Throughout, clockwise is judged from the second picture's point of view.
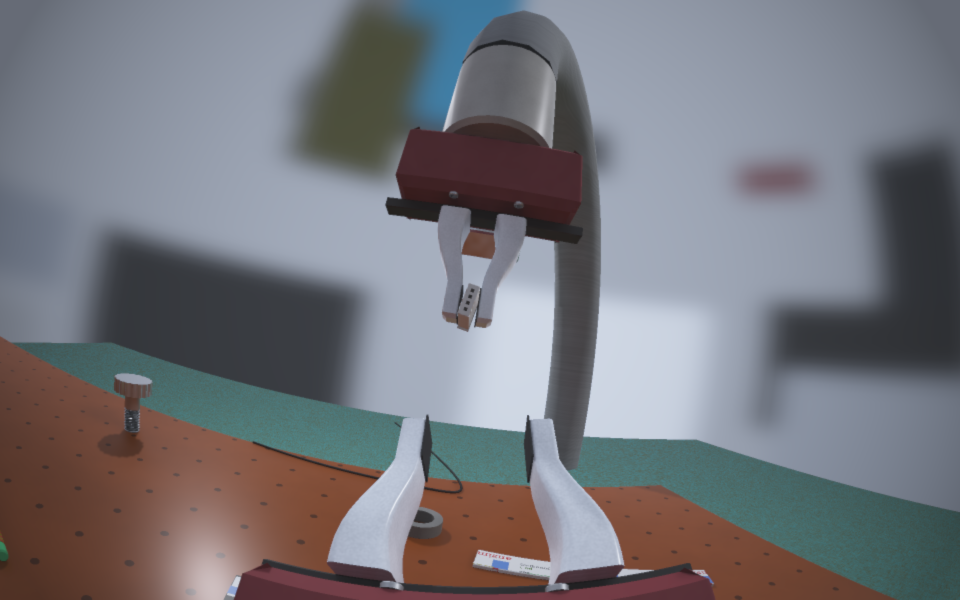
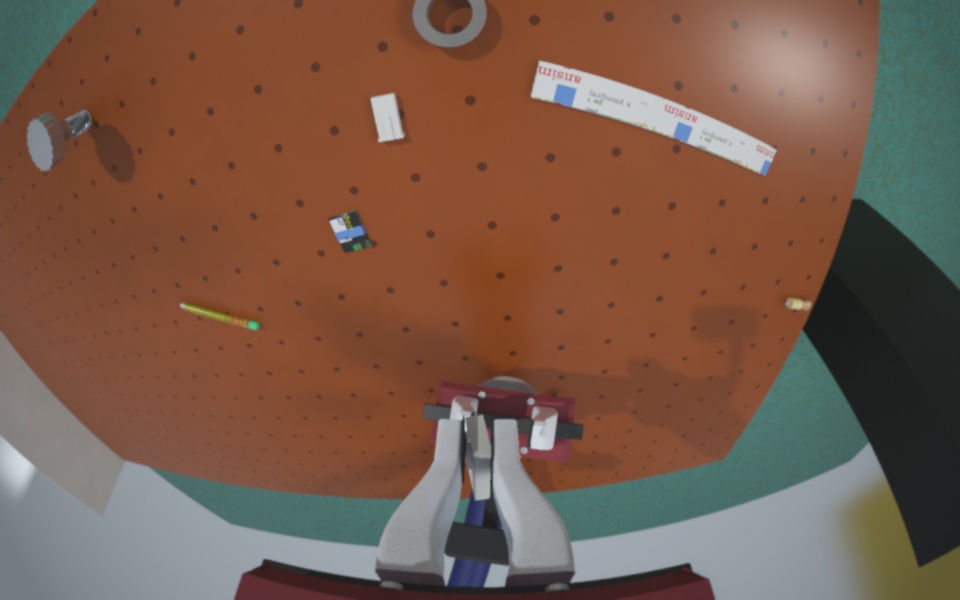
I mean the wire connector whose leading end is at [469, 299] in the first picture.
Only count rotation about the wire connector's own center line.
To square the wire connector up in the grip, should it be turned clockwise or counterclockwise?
clockwise
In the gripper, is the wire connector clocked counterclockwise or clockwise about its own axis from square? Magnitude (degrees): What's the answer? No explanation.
10.8 degrees counterclockwise
